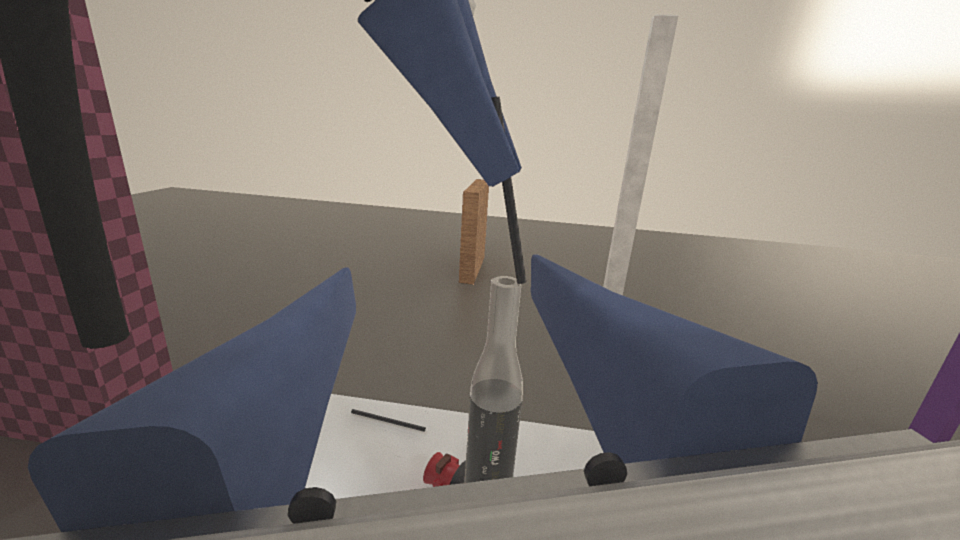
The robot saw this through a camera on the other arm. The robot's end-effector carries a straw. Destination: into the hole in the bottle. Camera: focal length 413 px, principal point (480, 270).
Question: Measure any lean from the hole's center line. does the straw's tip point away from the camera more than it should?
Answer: no
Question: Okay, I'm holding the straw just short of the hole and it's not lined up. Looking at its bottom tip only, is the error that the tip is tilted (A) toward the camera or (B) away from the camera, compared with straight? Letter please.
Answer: A
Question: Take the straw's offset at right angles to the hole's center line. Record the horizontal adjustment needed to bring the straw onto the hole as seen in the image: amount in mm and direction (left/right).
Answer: 7 mm left
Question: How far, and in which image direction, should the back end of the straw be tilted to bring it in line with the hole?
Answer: 13° to the right
